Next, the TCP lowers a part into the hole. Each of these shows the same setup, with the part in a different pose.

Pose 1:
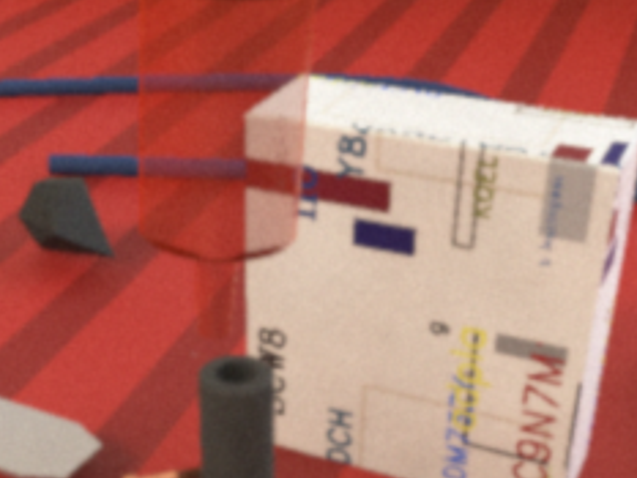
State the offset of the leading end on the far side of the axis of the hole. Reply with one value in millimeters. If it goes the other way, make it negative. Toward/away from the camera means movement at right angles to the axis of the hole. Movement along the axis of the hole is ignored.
-2

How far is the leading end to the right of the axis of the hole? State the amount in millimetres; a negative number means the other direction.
-3
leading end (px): [213, 331]
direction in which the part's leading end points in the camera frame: [-0.05, 0.85, 0.52]

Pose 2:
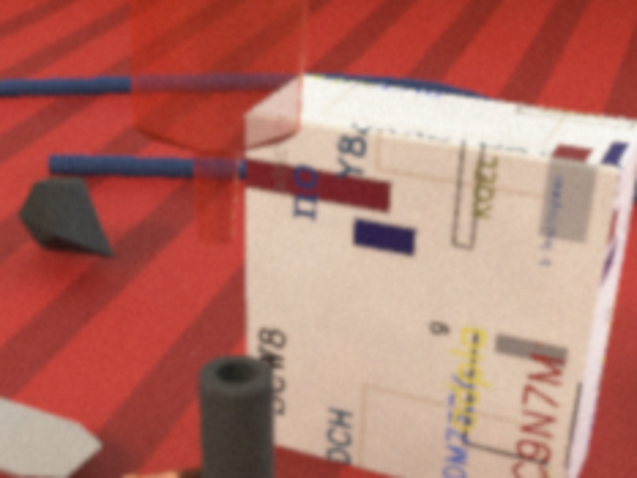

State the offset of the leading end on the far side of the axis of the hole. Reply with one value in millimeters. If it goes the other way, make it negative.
-4

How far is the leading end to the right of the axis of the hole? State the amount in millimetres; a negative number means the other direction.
-2
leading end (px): [214, 237]
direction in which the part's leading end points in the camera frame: [-0.03, 0.86, 0.52]

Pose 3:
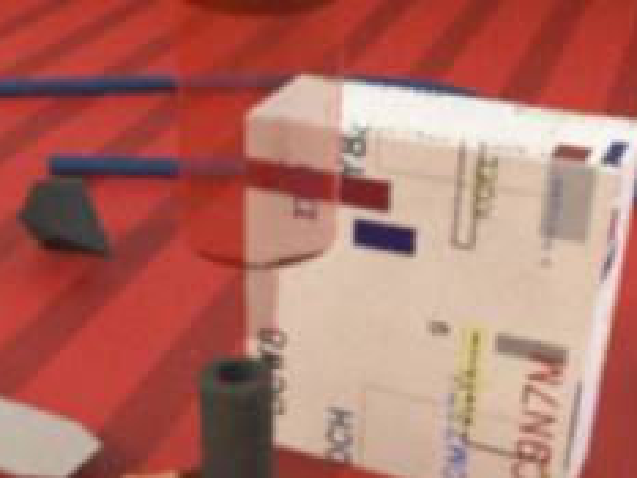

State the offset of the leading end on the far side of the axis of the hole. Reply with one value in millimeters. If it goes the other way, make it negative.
+1

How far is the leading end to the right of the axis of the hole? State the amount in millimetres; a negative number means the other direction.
+3
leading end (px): [258, 331]
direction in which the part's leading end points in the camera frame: [0.01, 0.84, 0.55]

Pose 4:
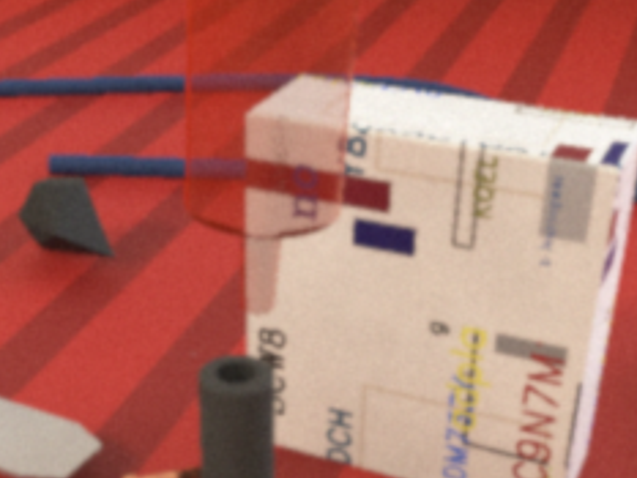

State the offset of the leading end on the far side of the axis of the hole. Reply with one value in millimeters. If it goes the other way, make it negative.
+1

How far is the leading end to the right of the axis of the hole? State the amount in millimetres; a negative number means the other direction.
+3
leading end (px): [257, 306]
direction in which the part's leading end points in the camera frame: [-0.03, 0.84, 0.54]

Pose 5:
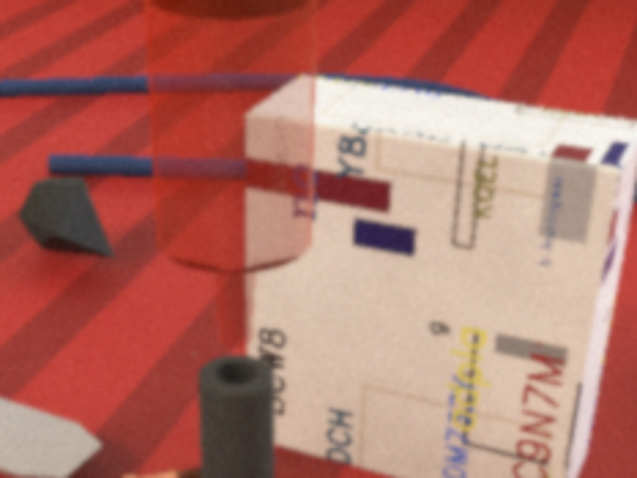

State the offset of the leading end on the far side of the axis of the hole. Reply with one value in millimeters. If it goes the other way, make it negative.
0

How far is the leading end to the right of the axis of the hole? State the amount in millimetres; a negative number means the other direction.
0
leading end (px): [235, 338]
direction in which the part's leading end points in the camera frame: [0.01, 0.85, 0.53]

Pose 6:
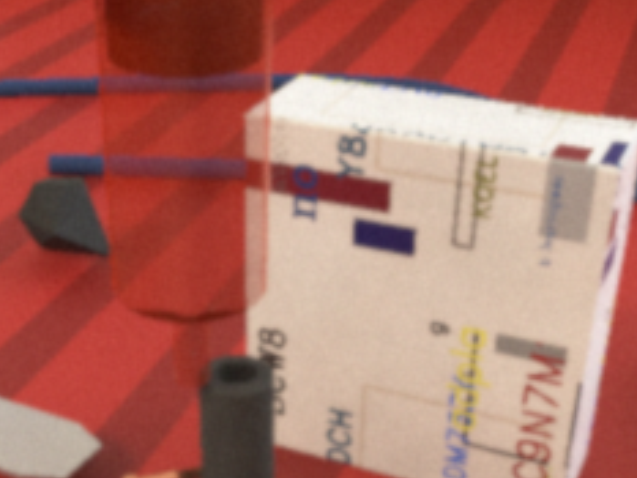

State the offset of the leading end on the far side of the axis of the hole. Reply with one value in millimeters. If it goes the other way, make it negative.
-2

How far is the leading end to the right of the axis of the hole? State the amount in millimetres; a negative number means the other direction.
-6
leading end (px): [192, 379]
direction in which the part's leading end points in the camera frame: [0.00, 0.83, 0.56]

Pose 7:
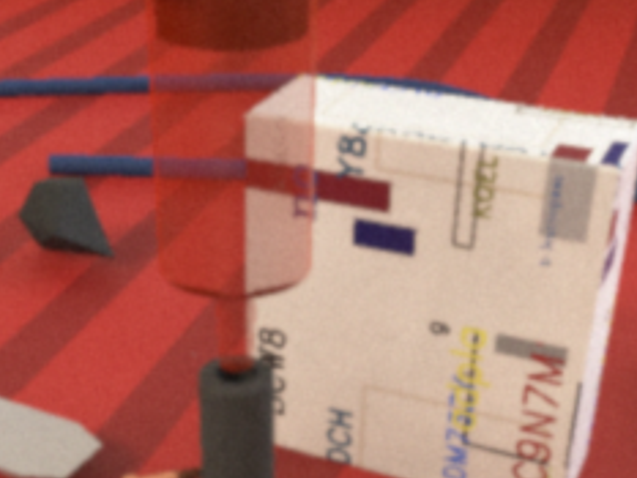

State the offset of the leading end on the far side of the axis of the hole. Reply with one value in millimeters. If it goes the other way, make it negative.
0

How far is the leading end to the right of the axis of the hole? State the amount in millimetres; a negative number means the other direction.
0
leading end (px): [236, 362]
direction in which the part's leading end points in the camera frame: [0.01, 0.86, 0.52]

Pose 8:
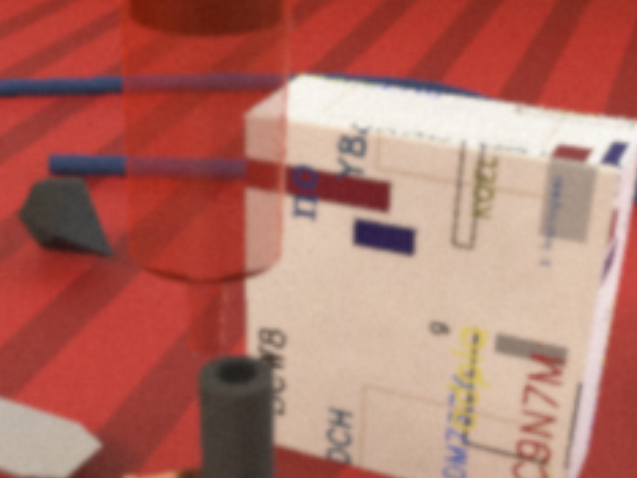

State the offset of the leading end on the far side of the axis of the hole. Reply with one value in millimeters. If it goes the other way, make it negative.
+2

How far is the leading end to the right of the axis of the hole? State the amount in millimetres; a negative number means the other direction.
-4
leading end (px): [205, 347]
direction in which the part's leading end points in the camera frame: [-0.02, 0.85, 0.53]
